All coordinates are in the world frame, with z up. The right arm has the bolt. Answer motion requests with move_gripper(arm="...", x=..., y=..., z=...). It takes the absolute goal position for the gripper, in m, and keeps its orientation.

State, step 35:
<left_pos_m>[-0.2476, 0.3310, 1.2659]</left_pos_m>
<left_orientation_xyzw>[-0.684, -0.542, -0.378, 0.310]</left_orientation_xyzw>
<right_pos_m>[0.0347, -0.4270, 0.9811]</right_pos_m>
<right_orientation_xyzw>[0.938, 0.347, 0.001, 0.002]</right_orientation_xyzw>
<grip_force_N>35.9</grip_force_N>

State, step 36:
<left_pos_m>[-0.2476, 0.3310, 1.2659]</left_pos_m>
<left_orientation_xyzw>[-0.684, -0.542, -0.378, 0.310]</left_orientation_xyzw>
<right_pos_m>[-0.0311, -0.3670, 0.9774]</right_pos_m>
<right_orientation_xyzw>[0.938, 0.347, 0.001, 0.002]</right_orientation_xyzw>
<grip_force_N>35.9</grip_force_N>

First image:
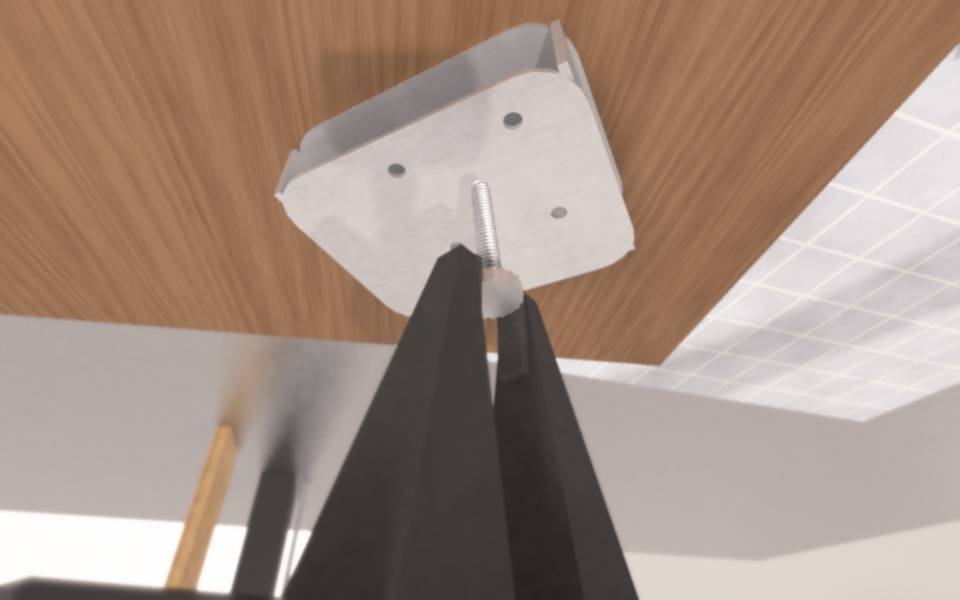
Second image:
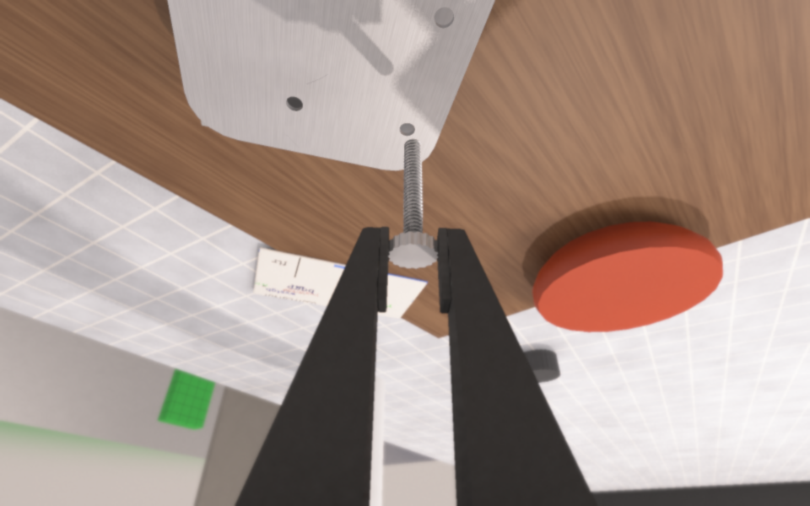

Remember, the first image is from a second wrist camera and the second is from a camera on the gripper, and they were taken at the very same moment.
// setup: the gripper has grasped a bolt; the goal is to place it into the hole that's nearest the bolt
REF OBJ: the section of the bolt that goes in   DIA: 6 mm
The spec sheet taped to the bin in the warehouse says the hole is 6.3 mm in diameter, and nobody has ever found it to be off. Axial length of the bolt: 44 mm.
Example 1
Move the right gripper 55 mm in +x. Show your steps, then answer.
Now at [-0.0311, -0.3670, 0.9774]
Move by [0.0550, 0.0000, 0.0000]
x: -0.0311 + 0.0550 = 0.0239
y: -0.3670 + 0.0000 = -0.3670
z: 0.9774 + 0.0000 = 0.9774
Answer: move_gripper(arm="right", x=0.0239, y=-0.3670, z=0.9774)

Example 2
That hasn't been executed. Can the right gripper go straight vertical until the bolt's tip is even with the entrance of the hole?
move_gripper(arm="right", x=-0.0311, y=-0.3670, z=0.9538)

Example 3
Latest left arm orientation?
[-0.684, -0.542, -0.378, 0.310]
